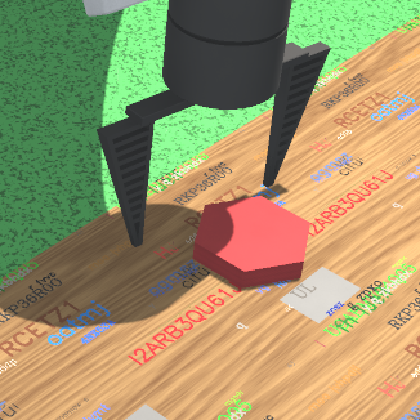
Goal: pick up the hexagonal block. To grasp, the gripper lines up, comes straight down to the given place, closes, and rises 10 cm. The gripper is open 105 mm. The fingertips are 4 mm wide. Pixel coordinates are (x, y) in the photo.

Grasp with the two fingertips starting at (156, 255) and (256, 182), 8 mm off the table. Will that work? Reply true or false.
false
